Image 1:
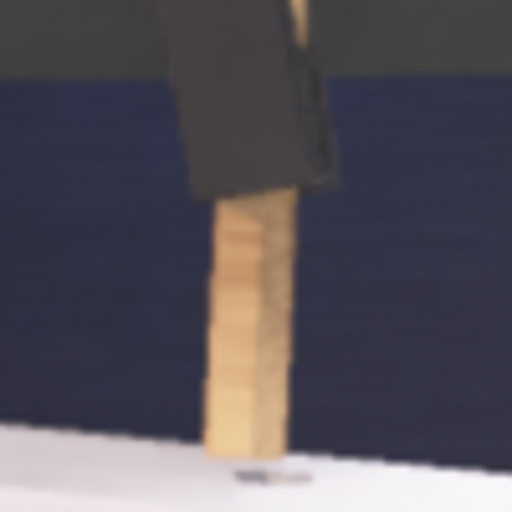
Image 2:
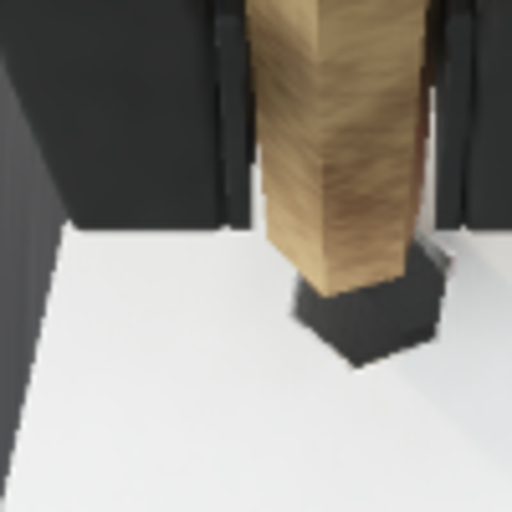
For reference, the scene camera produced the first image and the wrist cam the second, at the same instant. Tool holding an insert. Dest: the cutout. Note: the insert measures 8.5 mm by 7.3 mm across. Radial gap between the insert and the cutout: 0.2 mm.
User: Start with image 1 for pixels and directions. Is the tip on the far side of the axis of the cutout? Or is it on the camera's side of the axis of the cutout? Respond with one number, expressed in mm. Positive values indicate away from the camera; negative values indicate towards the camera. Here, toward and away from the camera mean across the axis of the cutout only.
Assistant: -0.7
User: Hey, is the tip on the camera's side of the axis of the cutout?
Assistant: yes
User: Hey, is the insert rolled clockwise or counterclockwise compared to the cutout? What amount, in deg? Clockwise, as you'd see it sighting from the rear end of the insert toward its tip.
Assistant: clockwise, 3 deg
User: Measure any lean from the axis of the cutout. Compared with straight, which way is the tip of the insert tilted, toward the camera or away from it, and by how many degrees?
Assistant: Toward the camera, 11°
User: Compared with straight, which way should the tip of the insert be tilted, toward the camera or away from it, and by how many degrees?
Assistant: Away from the camera, 11°
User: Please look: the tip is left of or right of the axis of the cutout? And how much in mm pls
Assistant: left, 3.3 mm
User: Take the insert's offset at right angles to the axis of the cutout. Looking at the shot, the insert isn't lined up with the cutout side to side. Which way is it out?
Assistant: Left
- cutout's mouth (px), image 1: (275, 477)
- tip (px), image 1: (243, 458)
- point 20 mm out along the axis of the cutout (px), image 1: (283, 281)
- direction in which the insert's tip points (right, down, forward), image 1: [-0.05, 1.00, -0.04]
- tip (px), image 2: (344, 220)
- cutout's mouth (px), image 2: (371, 285)
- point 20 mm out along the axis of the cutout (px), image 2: (294, 200)
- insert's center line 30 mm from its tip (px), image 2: (345, 57)
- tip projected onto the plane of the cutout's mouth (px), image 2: (352, 228)
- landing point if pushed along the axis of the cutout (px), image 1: (243, 477)
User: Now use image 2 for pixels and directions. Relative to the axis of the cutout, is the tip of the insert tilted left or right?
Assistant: left
